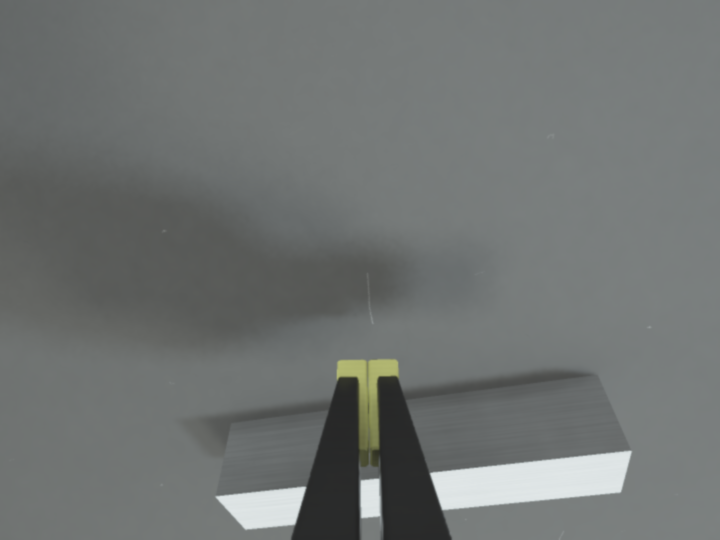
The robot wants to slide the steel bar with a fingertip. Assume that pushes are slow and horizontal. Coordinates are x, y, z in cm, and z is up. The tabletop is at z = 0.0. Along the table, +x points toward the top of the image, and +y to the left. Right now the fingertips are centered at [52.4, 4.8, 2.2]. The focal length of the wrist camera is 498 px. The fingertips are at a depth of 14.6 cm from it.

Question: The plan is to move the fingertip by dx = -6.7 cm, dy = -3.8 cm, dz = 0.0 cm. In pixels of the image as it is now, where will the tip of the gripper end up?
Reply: [465, 477]

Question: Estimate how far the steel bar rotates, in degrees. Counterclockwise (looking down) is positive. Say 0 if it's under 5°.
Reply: -22
